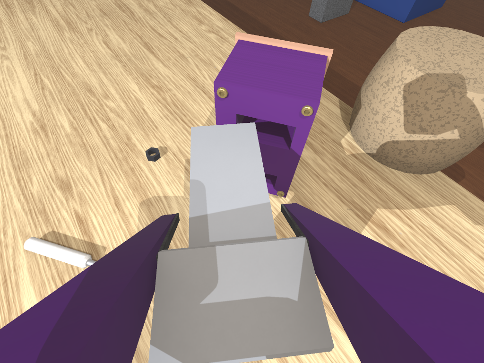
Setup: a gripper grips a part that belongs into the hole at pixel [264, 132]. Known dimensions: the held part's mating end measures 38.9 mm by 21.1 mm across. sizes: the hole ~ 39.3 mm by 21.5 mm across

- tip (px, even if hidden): [224, 135]
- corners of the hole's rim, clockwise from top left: [236, 113], [296, 127], [289, 150], [235, 137]
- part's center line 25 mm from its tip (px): [226, 166]
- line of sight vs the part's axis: 44.9°
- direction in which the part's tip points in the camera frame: [-0.10, -0.82, 0.57]
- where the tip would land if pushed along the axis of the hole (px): [230, 121]
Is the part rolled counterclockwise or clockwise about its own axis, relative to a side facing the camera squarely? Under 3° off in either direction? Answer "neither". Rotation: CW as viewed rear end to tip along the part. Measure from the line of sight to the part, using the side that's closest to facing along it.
neither
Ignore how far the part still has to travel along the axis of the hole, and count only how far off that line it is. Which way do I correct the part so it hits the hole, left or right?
right
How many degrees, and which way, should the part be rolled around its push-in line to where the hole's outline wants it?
2.5° clockwise.
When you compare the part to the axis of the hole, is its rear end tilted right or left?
right
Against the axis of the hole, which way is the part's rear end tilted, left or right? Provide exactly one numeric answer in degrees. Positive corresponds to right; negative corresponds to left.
20.9
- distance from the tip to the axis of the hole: 23.8 mm
